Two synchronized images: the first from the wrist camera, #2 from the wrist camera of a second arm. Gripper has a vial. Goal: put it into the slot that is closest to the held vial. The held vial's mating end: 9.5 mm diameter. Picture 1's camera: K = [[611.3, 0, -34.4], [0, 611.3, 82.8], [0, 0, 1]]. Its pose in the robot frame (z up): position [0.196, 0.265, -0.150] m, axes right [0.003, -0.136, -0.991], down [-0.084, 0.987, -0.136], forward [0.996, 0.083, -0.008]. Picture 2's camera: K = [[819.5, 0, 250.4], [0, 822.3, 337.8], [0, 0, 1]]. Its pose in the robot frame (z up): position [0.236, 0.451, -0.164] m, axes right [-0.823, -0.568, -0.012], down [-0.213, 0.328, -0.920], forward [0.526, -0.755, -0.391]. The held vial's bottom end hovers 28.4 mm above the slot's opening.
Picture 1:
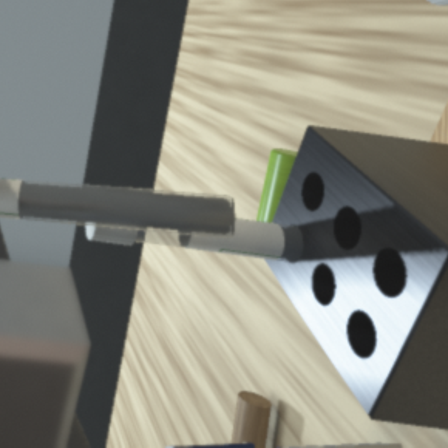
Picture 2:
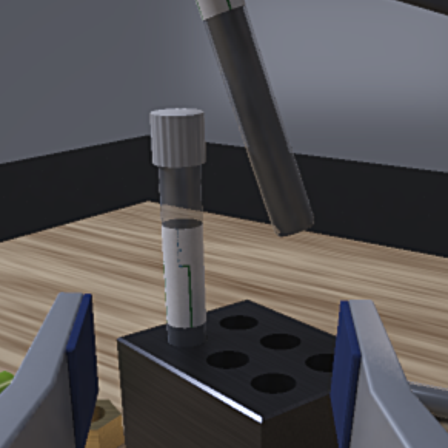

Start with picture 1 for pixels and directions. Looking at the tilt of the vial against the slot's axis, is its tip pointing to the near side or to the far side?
Near side
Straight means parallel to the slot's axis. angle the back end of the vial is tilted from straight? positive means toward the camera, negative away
-18.4°
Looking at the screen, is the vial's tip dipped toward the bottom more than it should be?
No
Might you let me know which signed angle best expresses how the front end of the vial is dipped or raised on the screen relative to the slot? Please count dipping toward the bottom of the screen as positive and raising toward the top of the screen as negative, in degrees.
-3.3°
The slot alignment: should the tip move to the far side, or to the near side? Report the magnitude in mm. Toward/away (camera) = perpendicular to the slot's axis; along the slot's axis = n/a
3.9 mm to the far side
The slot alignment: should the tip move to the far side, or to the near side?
Far side
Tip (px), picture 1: [232, 216]
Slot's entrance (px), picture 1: [346, 227]
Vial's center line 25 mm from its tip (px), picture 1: [117, 207]
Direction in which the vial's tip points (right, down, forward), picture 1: [0.95, 0.02, -0.30]
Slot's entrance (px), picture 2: [280, 341]
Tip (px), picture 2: [295, 229]
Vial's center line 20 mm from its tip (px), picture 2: [267, 143]
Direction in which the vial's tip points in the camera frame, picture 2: [0.33, 0.89, 0.31]
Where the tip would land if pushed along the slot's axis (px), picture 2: [294, 345]
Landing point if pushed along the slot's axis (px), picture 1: [358, 233]
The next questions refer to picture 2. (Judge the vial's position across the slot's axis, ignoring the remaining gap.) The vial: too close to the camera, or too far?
Too close
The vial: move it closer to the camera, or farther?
Farther
